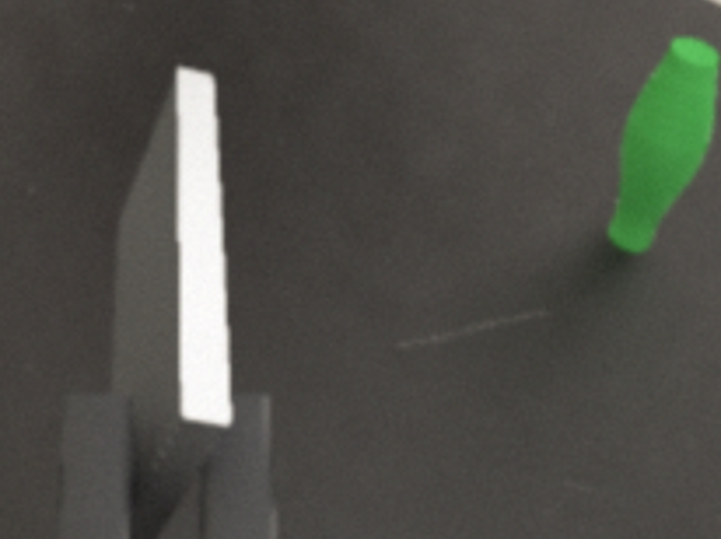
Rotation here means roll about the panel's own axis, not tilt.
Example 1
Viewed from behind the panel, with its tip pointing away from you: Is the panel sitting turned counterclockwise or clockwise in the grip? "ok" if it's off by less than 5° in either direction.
Clockwise
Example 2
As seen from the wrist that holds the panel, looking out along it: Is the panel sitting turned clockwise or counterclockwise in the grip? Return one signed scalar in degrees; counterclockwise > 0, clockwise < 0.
-17
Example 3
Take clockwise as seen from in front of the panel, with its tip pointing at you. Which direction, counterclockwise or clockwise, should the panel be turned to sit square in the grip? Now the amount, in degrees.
Clockwise, 17°
